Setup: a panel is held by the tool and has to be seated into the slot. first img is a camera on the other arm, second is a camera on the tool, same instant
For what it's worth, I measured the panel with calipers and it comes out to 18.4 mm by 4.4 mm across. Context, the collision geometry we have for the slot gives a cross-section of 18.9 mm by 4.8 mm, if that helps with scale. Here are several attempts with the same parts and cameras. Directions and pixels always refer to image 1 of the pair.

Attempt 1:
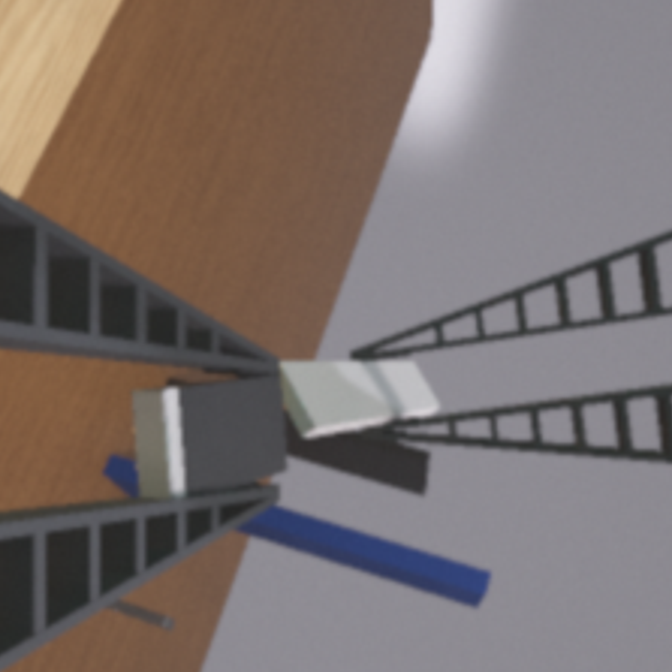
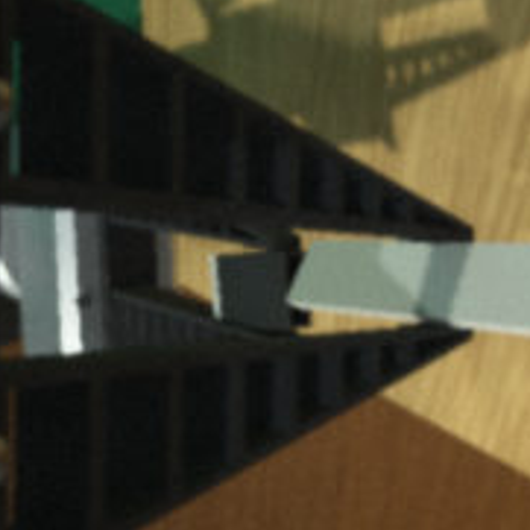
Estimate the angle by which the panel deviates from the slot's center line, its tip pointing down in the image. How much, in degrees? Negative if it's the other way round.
-2
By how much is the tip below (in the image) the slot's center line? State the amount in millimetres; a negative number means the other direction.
-4.3
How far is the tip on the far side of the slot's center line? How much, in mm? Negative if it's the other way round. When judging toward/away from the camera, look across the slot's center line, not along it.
-2.5
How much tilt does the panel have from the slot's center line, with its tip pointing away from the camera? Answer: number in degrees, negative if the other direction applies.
-2

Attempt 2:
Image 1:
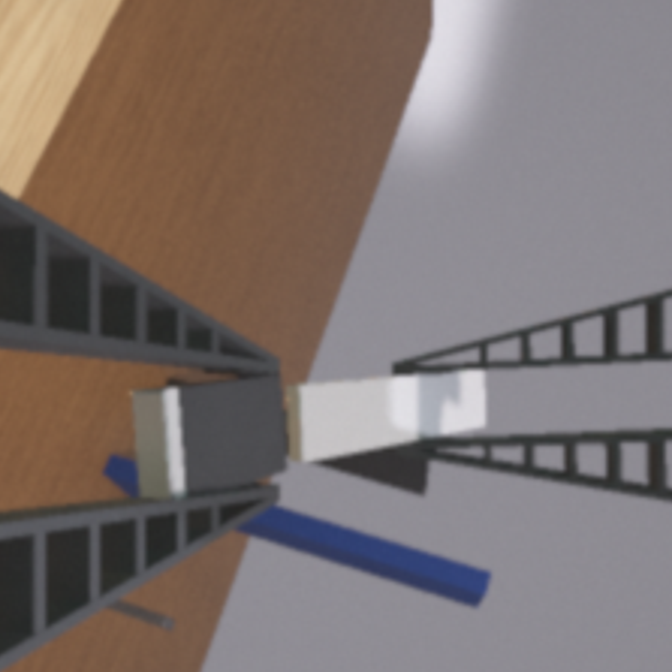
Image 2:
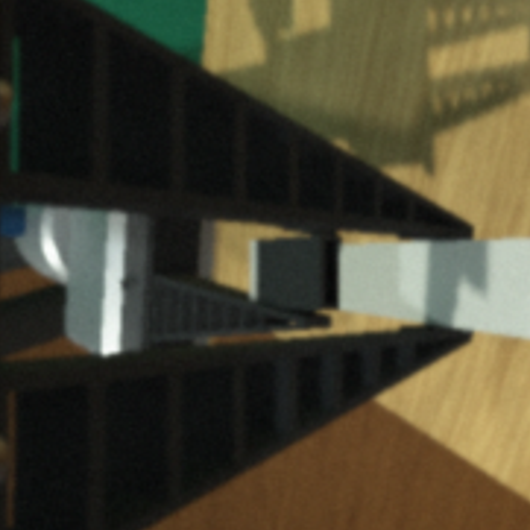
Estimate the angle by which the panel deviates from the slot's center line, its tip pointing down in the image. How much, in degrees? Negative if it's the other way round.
-4
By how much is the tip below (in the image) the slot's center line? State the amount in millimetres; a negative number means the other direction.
1.6
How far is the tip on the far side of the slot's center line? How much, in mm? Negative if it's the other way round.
-0.7
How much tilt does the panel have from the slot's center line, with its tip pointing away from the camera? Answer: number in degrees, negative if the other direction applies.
10

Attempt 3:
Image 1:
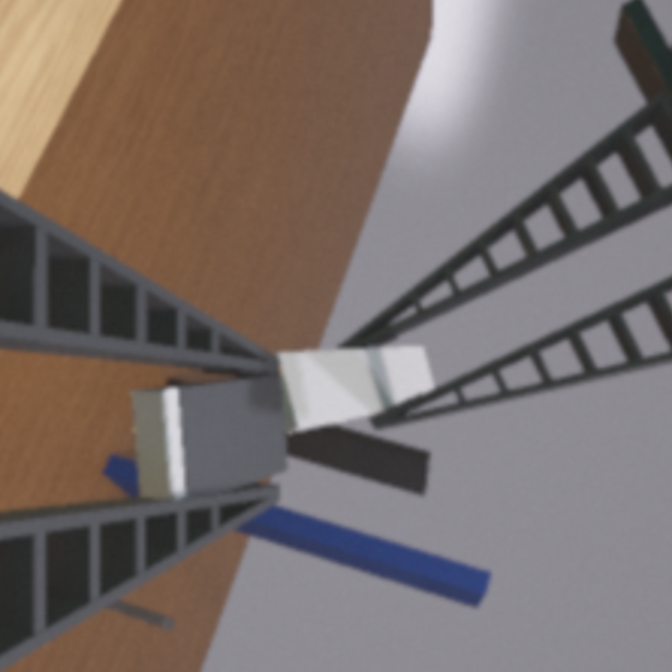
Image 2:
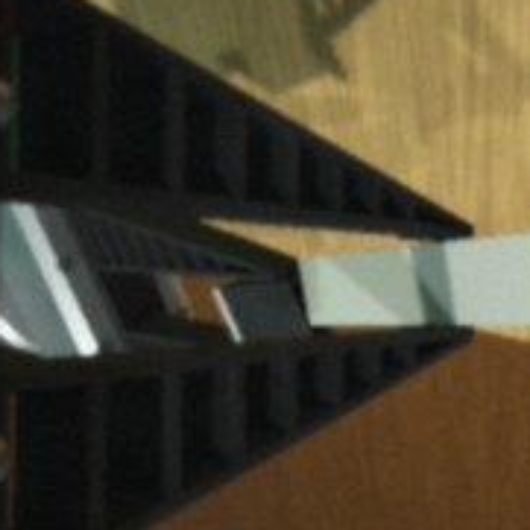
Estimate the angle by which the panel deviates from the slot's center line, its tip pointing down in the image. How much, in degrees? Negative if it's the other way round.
-1
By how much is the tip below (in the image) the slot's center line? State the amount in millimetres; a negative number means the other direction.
-6.2
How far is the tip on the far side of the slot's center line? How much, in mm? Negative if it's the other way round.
-1.5
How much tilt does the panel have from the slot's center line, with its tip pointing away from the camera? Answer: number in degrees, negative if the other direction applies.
0

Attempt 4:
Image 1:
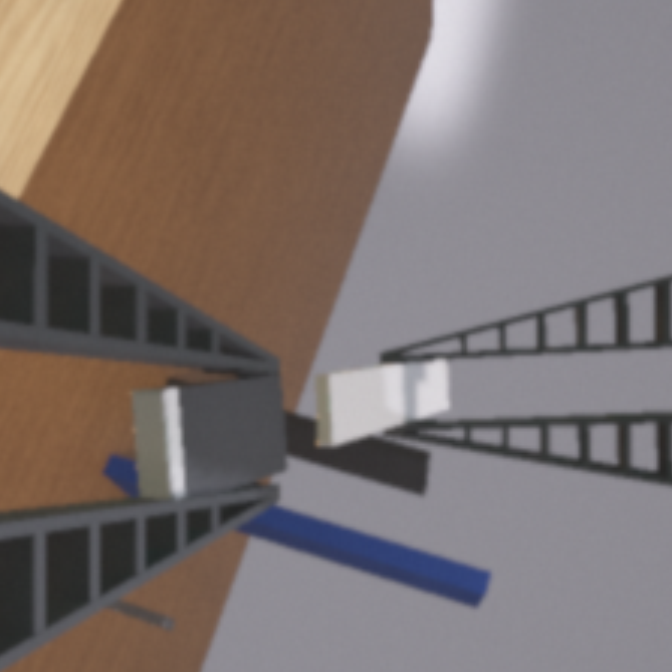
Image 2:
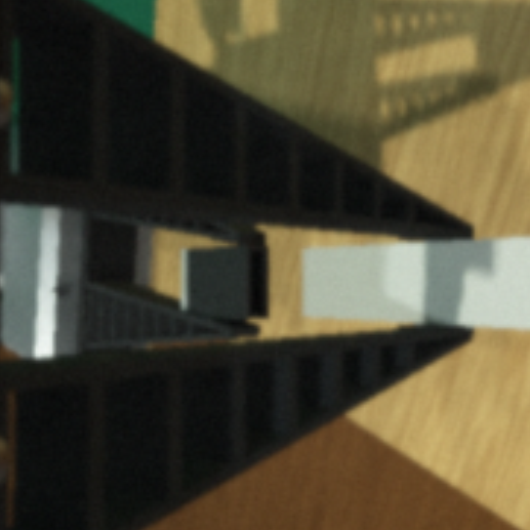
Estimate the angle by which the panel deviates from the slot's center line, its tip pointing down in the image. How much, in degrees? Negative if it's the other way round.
0
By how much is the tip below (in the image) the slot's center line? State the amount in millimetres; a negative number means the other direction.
0.0
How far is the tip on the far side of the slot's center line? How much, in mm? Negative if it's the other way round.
0.0
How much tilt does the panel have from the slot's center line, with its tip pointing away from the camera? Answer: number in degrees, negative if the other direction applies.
0

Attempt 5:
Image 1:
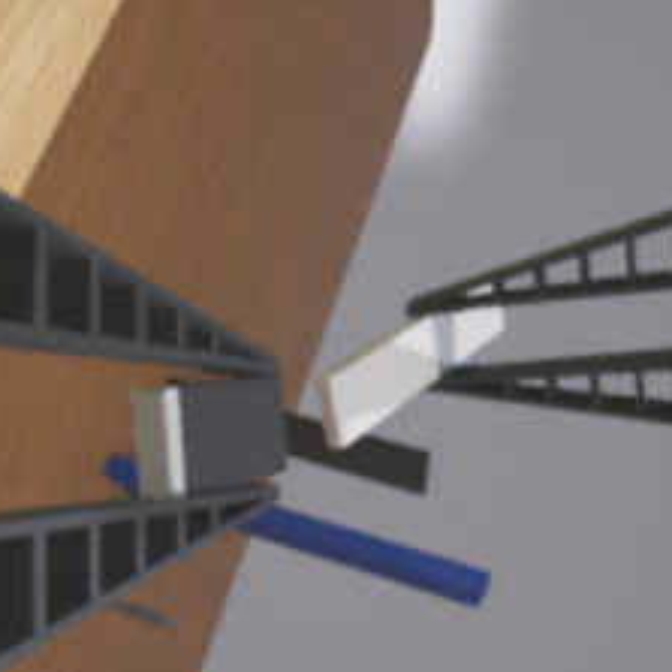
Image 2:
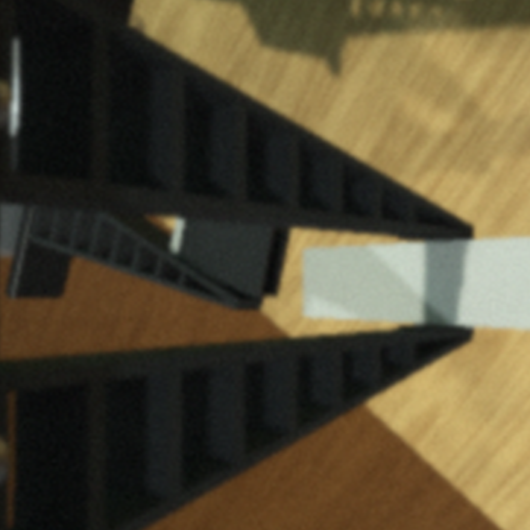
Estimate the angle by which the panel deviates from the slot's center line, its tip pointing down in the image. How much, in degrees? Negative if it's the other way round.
14
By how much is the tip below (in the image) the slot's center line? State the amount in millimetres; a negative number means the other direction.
1.1
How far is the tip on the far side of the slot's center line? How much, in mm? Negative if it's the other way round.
-4.9
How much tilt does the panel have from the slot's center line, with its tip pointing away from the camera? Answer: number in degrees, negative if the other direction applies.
15

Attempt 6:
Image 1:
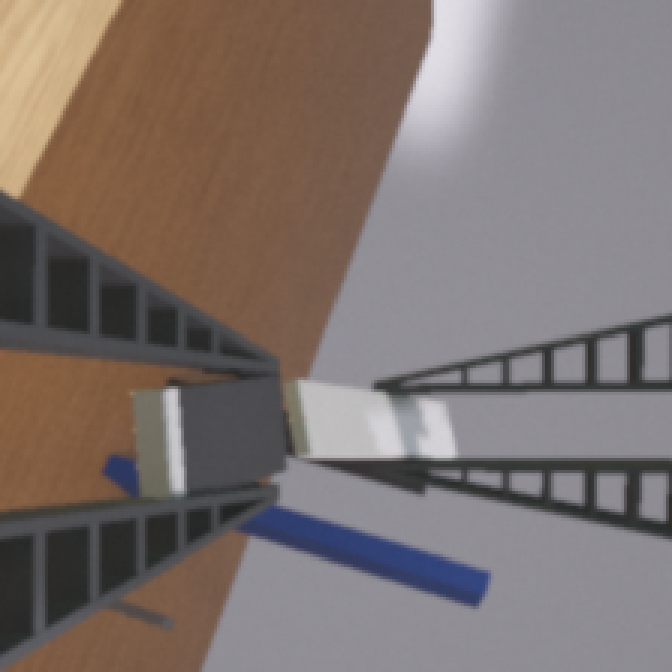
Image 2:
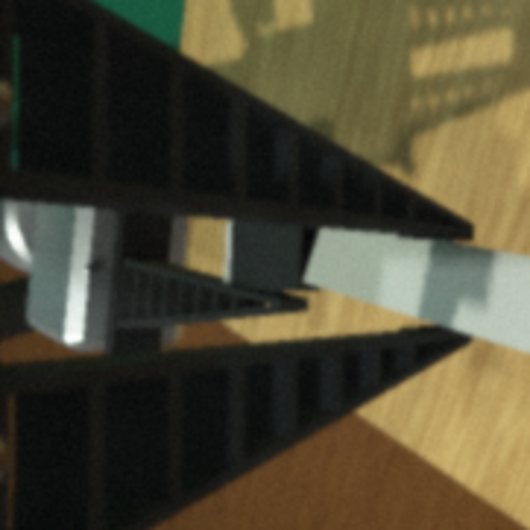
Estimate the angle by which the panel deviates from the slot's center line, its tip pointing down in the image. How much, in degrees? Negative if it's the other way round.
-9
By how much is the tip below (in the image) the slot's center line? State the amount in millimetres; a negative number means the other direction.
0.6
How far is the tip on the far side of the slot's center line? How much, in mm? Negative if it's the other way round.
-2.3
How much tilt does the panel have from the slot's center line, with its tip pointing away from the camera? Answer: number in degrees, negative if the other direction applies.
1
